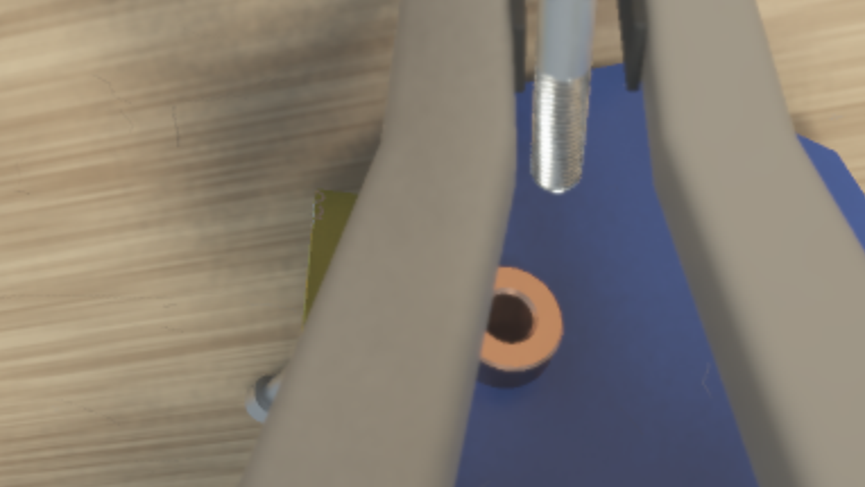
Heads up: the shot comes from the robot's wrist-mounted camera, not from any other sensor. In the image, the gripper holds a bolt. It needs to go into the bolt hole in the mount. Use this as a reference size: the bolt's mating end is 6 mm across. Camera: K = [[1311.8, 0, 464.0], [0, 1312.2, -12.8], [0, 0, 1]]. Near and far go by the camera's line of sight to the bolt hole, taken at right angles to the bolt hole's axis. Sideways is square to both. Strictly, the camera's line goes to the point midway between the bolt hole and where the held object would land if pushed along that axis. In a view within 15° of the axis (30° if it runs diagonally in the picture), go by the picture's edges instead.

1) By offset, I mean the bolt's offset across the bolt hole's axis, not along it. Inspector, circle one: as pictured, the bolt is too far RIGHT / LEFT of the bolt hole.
Left

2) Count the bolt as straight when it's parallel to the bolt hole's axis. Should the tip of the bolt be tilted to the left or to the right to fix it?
The tip should be tilted to the left.

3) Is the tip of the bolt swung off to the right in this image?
Yes.

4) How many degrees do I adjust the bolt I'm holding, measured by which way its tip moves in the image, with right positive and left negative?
-12°
